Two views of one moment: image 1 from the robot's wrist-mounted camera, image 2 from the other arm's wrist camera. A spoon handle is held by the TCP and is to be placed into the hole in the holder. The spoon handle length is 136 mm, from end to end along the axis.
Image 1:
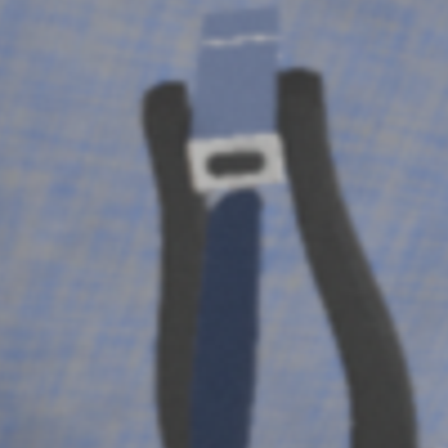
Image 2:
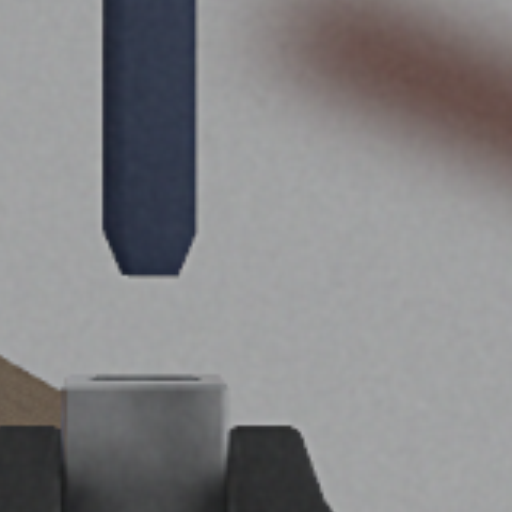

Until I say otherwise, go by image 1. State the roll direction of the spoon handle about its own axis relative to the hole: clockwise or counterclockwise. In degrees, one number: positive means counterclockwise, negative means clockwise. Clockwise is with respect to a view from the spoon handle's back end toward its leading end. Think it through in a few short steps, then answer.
Across its leading end, its midline runs from (221, 201) to (252, 188)
Matched to the hole, that would run from (220, 196) to (253, 193)
So it's rolled about 19° counterclockwise
Final answer: +19
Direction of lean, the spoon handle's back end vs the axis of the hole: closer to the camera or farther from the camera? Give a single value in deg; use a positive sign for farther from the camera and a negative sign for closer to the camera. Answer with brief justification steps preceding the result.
If it were straight, the spoon handle would be seen about 31° from end-on
It's seen about 28° from end-on
Its back end leans 31 - 28 = 3° closer to the camera, so its leading end points farther from the camera
Final answer: -3
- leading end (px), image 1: (236, 194)
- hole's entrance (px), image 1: (235, 163)
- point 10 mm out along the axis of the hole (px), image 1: (233, 196)
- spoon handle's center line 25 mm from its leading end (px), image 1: (230, 282)
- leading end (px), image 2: (150, 275)
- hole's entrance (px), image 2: (145, 378)
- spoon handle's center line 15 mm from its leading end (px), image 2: (150, 108)
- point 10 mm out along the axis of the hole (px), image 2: (145, 265)
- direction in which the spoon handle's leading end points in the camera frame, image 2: [0.00, 1.00, -0.08]
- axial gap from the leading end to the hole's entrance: 9.1 mm
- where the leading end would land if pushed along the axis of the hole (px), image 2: (150, 378)
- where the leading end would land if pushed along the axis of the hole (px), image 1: (238, 164)
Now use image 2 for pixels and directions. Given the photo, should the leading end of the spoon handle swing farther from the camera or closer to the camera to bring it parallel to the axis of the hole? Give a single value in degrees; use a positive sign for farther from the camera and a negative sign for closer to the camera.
+3
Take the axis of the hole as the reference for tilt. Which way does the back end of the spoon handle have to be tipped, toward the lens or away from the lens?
Toward the lens
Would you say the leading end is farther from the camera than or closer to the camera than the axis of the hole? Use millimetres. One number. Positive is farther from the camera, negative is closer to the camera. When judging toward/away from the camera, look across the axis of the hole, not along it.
-0.2
